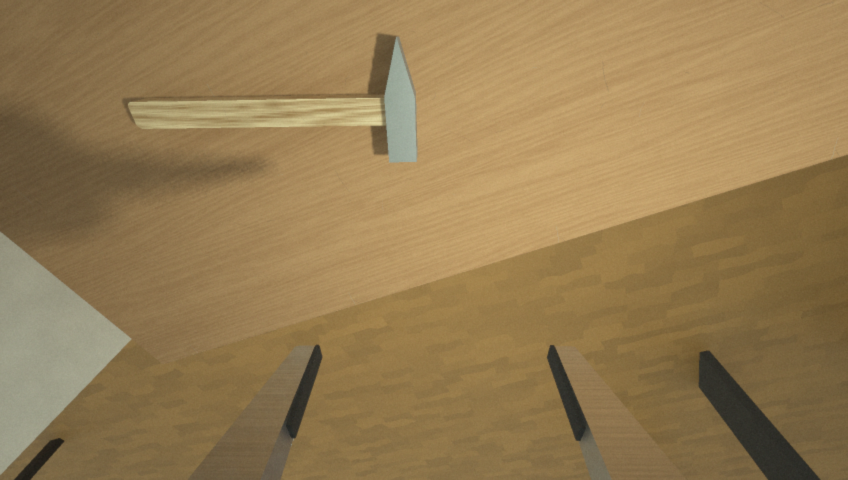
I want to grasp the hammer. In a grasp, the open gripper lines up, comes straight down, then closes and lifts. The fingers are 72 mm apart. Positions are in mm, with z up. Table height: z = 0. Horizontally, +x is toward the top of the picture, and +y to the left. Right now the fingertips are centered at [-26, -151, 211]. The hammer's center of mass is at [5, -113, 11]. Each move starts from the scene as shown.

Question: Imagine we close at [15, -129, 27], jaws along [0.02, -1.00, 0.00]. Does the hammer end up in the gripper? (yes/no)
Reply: no

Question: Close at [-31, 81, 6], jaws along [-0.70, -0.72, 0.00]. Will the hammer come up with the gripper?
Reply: No.

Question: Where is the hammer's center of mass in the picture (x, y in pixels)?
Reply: [383, 113]
